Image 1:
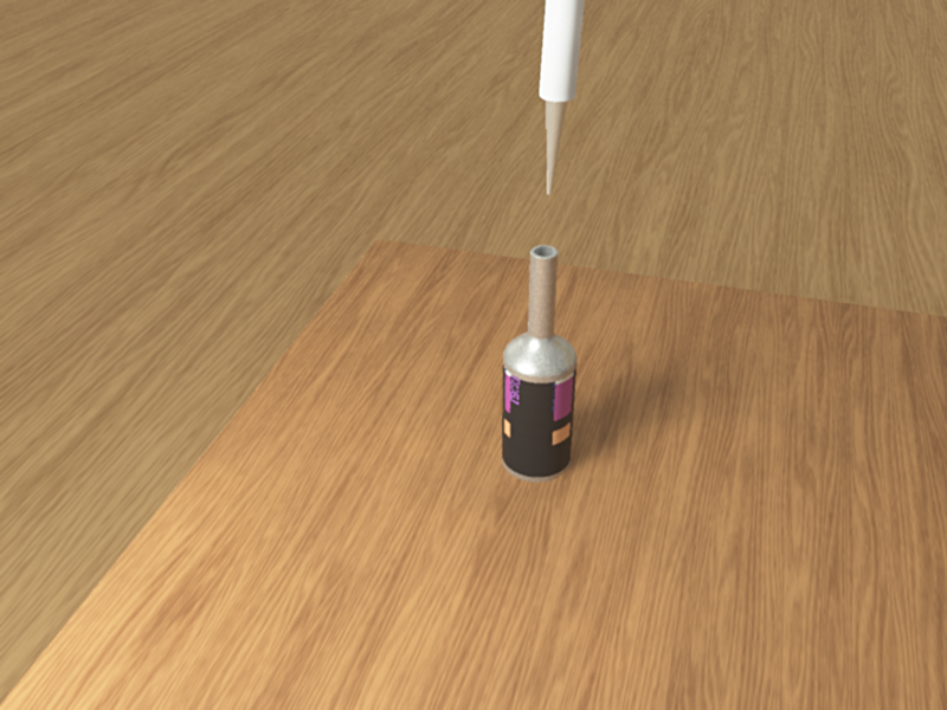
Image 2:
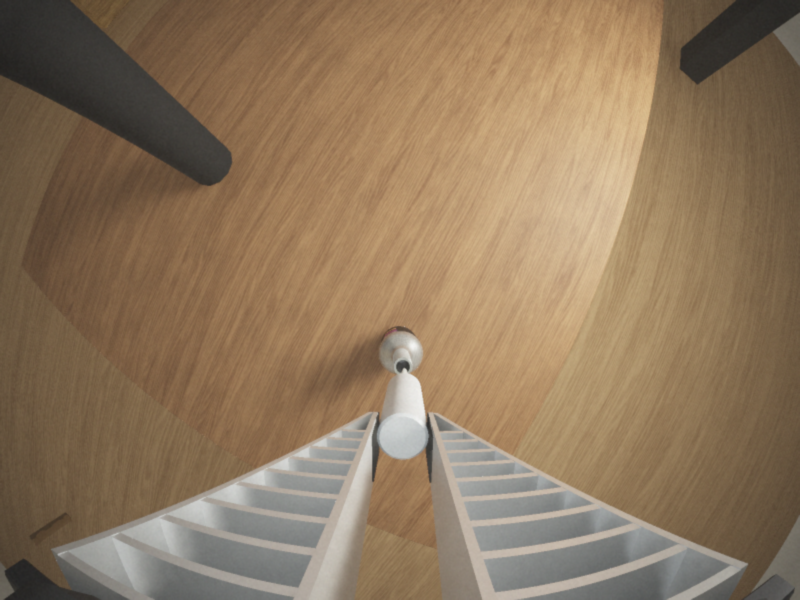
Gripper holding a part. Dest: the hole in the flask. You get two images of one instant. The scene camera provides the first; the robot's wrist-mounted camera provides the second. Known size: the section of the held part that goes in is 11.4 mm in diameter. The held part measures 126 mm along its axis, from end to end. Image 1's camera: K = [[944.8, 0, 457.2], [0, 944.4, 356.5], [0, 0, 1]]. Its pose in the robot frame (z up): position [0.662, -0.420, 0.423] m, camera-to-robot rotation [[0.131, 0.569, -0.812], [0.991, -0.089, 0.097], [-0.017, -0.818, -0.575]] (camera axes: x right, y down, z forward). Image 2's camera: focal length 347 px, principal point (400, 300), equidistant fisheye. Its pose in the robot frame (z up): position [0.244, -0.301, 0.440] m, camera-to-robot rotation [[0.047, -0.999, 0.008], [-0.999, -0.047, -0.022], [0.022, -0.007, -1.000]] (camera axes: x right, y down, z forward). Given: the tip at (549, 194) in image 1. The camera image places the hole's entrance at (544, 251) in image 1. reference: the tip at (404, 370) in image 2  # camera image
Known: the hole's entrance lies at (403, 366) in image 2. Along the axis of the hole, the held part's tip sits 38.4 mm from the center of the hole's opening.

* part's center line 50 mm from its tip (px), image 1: (556, 105)
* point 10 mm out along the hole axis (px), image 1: (544, 236)
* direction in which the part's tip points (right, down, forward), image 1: [-0.02, 0.82, 0.57]
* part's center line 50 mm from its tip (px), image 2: (403, 387)
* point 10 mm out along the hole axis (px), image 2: (403, 369)
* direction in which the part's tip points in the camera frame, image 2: [0.02, 0.01, 1.00]
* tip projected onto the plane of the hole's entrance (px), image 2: (402, 361)
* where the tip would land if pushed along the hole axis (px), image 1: (546, 255)

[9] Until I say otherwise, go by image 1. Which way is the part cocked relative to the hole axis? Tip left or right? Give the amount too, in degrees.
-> left, 2°

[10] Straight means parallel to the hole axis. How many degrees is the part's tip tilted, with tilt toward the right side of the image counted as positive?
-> -2°

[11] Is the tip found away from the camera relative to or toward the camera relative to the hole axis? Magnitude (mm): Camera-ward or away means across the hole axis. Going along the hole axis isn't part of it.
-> toward, 5 mm

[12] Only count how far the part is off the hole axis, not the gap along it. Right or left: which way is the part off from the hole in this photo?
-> It's off to the right.

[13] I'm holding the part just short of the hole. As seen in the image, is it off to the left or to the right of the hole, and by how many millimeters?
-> To the right, 1 mm
